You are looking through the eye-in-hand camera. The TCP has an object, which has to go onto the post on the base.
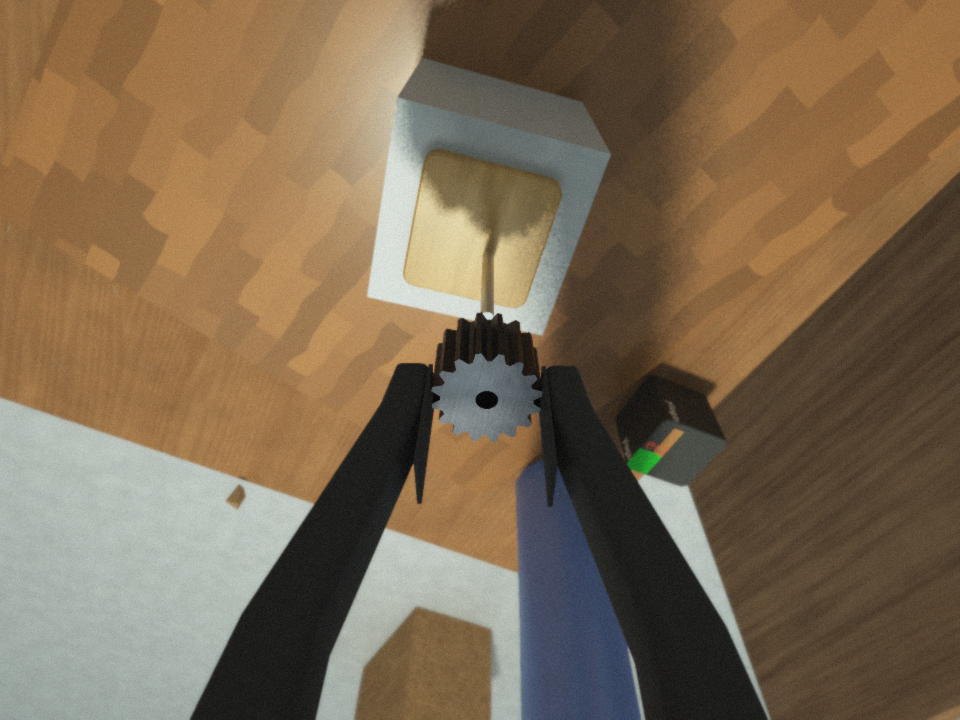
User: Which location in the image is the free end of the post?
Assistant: [487, 318]
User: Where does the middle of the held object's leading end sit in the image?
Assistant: [486, 355]
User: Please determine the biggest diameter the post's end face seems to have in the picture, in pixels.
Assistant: 14
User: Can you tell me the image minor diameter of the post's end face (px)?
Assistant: 12
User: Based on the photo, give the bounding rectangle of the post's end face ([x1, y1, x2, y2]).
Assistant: [480, 312, 493, 324]
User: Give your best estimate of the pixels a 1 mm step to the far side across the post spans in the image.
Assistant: 2.4
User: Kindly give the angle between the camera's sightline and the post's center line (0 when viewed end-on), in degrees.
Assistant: 32
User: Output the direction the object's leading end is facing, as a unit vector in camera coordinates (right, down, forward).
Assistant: [0.01, -0.56, 0.83]
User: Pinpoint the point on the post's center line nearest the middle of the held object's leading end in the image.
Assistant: [486, 365]
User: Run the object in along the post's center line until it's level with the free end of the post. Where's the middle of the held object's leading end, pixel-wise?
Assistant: [487, 308]
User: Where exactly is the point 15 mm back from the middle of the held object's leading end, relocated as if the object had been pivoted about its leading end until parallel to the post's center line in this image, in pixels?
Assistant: [485, 385]
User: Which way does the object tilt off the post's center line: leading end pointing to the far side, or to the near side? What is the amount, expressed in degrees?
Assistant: 2° to the far side
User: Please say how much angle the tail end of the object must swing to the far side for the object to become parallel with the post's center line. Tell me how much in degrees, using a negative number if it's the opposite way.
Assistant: 2
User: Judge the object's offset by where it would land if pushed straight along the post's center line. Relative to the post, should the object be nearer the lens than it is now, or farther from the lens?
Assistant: Farther
